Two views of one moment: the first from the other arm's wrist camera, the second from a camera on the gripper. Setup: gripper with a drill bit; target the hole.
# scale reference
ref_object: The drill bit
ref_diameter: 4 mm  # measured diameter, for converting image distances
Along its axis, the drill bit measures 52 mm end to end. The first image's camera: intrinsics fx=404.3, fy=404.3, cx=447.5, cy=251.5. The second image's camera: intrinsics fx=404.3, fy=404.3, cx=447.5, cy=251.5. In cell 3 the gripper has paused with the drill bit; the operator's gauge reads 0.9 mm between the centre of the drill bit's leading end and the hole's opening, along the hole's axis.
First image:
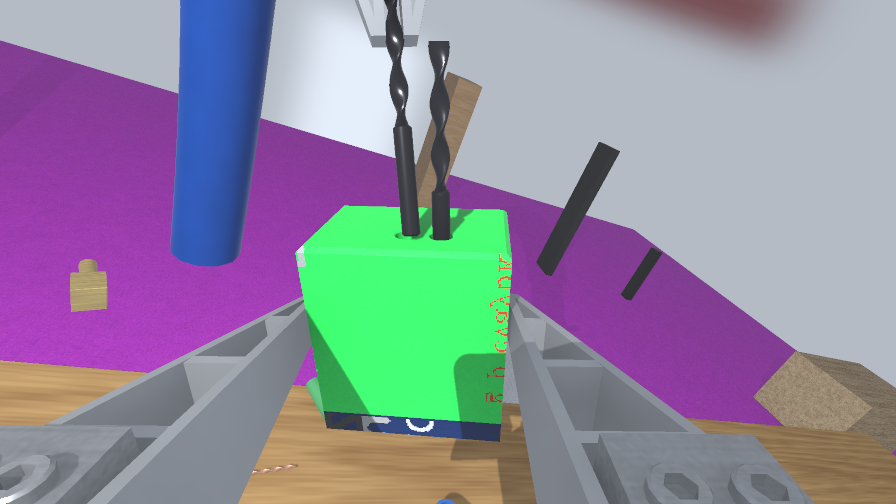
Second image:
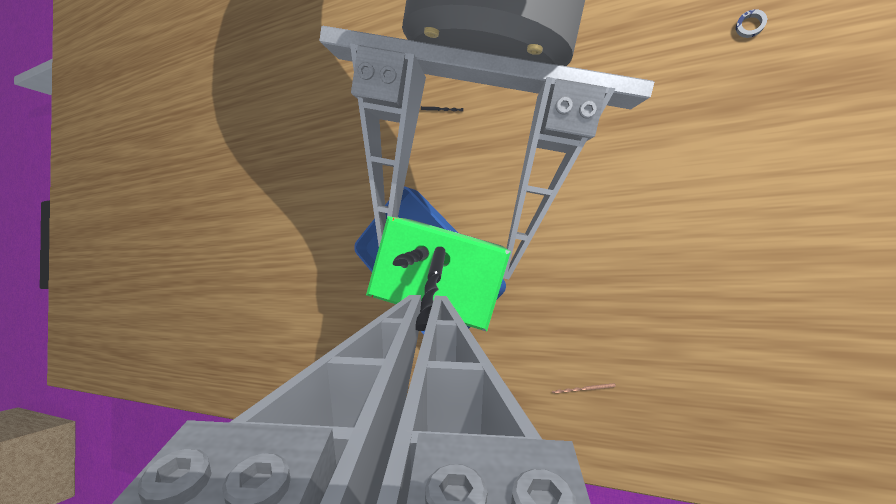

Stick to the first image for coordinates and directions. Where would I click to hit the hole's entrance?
(406, 234)
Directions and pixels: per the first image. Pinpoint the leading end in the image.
(411, 235)
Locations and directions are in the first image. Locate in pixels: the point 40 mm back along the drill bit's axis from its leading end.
(395, 41)
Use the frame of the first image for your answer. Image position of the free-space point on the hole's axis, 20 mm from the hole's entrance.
(402, 144)
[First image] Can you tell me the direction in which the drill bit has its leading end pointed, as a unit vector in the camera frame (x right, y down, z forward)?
[0.07, 0.99, 0.15]
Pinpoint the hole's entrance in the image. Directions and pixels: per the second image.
(442, 259)
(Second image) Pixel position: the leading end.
(440, 251)
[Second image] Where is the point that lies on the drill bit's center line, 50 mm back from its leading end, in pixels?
(423, 324)
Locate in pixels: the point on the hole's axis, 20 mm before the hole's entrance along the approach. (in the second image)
(436, 264)
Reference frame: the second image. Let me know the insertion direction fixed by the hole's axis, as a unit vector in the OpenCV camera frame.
[0.08, -0.06, 1.00]
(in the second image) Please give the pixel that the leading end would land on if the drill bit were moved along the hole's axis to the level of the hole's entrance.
(440, 251)
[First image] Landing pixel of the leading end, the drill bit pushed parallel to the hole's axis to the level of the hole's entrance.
(411, 239)
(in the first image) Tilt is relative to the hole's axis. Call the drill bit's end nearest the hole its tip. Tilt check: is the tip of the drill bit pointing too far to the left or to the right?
right
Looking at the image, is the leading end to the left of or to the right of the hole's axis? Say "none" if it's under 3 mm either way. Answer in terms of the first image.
none
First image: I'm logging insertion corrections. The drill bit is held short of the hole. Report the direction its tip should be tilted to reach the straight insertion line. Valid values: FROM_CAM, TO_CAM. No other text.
FROM_CAM
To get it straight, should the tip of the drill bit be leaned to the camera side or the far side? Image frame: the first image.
Lean it 17° to the far side.
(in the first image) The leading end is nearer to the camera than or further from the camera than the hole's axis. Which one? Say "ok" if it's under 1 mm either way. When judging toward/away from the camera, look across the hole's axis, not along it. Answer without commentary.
nearer
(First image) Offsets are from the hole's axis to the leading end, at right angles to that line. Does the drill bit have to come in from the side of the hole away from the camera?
No
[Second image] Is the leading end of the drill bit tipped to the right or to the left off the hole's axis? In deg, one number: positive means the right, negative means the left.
-1
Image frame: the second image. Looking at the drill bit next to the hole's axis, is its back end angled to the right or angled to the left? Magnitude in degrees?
right, 1°
